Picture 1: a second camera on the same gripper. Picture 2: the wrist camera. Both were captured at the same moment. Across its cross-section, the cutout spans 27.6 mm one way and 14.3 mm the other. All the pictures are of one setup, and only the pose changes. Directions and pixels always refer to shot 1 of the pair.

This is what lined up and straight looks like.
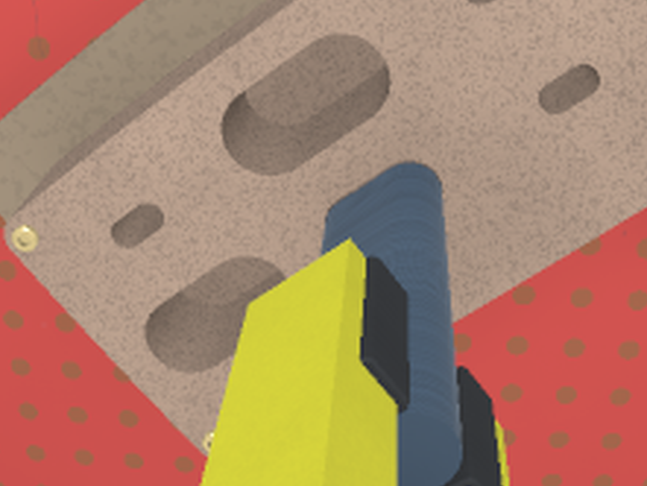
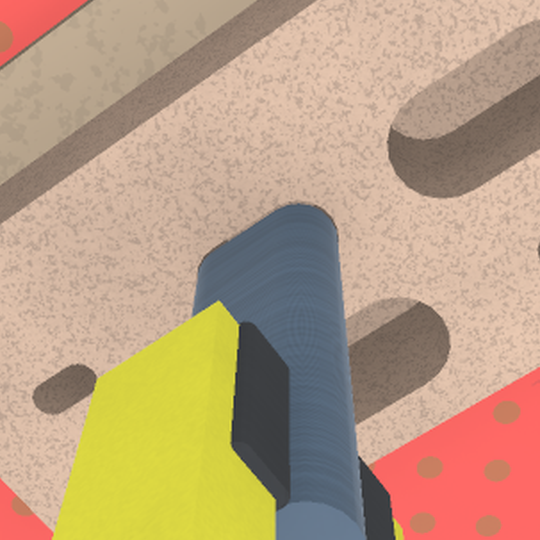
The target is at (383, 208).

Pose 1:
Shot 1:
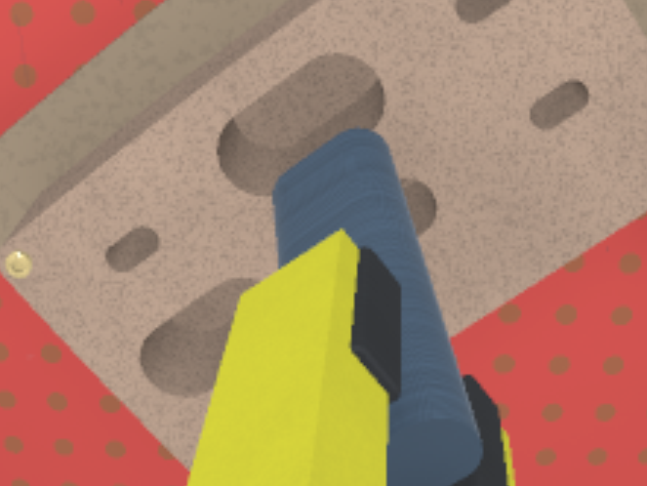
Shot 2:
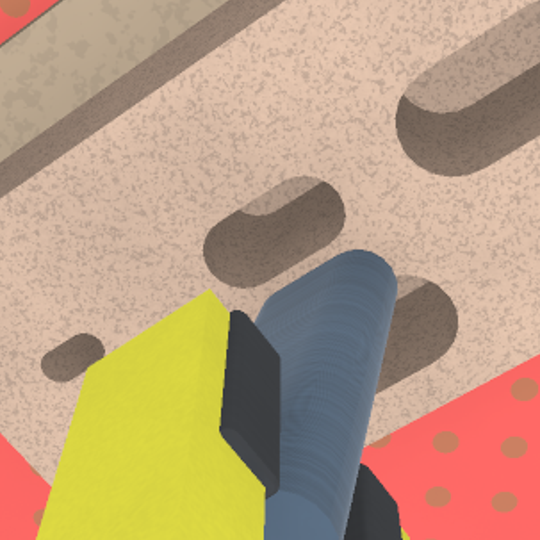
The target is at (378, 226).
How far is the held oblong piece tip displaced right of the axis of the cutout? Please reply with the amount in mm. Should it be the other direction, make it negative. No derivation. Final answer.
-9.7
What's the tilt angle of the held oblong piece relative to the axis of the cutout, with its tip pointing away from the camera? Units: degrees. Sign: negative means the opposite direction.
-8
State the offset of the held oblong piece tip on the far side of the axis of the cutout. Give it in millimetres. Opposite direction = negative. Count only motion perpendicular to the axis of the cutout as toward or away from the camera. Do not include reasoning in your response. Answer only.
-12.7
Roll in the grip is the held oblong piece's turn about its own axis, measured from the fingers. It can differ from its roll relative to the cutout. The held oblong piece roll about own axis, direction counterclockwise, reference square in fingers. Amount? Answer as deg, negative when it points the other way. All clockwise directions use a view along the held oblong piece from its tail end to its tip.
0
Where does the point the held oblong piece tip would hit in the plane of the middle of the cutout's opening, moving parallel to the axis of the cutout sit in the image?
(331, 172)

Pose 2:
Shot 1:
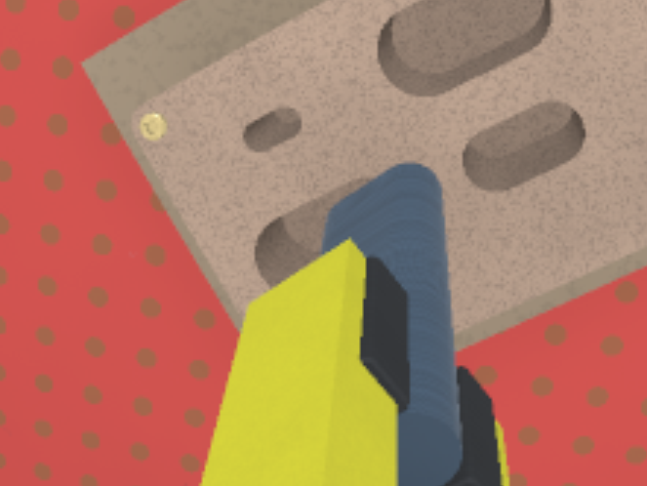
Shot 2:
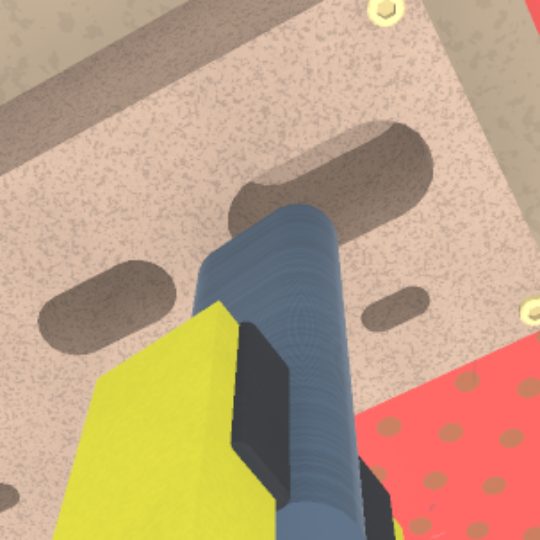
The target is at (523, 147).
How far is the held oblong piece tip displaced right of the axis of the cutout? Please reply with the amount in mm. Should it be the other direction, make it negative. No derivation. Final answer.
-29.4
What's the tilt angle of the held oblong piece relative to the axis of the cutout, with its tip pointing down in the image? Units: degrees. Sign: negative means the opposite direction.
-7
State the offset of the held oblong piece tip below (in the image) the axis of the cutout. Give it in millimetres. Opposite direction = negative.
12.8
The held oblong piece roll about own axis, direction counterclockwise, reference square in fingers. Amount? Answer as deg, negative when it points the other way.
0
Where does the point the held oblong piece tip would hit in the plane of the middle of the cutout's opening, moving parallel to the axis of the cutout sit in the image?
(386, 201)

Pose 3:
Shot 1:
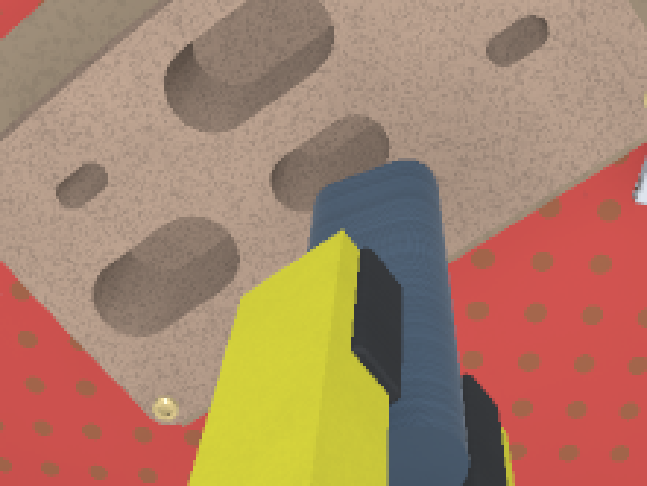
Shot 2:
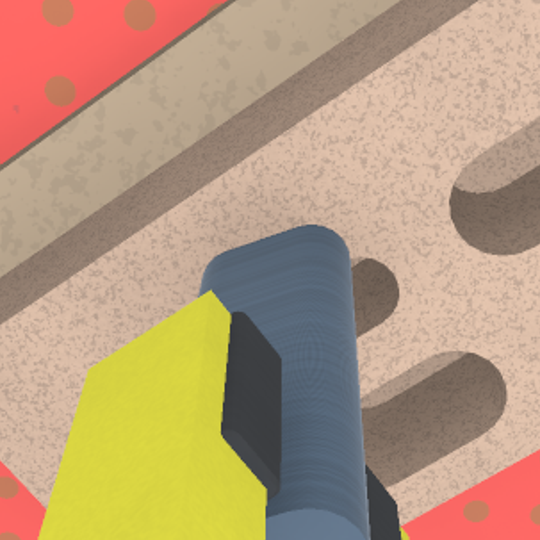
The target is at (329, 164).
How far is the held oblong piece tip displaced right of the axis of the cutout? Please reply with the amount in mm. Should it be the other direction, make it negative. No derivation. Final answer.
10.3
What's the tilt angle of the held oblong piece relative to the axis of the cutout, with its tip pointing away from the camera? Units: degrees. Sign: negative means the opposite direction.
-1
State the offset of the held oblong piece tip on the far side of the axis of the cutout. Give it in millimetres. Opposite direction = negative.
6.8
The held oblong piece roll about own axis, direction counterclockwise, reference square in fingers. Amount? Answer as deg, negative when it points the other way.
-15
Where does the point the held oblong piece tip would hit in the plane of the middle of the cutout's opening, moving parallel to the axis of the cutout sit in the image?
(375, 199)

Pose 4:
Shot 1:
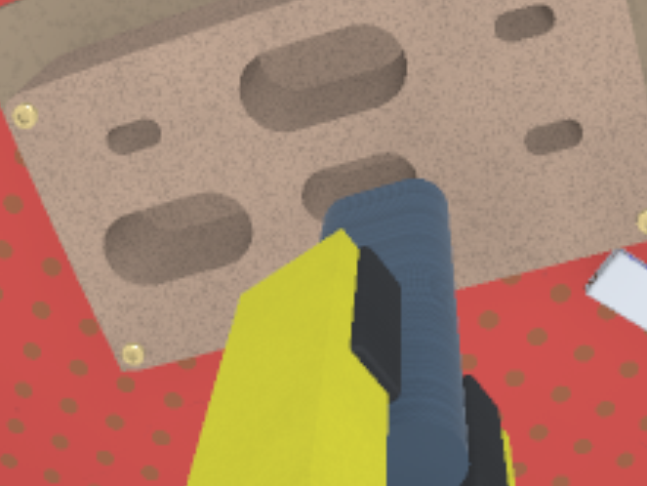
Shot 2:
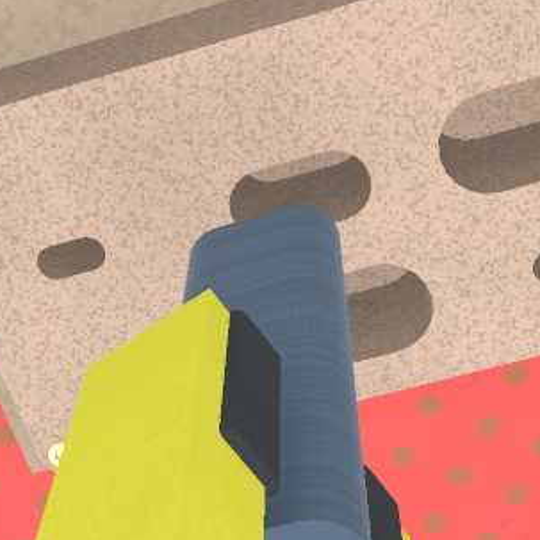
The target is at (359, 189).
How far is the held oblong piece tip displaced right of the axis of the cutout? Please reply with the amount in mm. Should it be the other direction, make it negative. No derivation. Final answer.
6.2
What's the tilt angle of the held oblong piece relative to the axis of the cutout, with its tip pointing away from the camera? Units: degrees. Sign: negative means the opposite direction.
1
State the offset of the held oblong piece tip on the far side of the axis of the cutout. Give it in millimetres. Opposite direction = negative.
-3.0
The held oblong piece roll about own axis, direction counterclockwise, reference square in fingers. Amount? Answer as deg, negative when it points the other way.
-18
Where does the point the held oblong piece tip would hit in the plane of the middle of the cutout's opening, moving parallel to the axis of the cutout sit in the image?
(387, 179)
